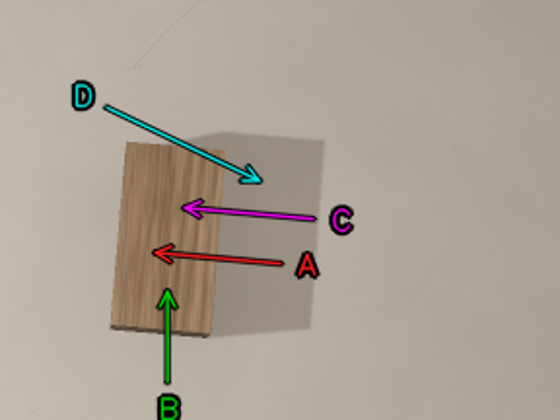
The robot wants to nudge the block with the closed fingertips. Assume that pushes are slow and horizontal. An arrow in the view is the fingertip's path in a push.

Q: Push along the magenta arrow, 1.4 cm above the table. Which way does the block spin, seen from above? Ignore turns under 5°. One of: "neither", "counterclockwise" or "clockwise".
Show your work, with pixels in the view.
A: The push goes from (313, 218) to (185, 207).
In the view, it goes mostly left.
The center of mass is at (167, 240).
The push's line passes above the center of mass.
Pushing left, above the center of mass, turns it counterclockwise.
Answer: counterclockwise
